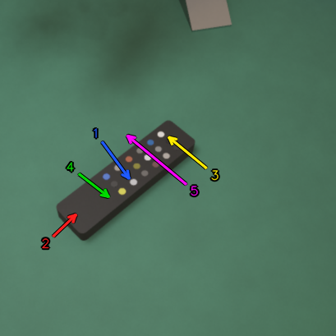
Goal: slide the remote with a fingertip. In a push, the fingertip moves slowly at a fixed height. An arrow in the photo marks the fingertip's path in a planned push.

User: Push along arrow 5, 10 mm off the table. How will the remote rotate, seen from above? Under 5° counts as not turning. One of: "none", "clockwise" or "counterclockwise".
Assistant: counterclockwise
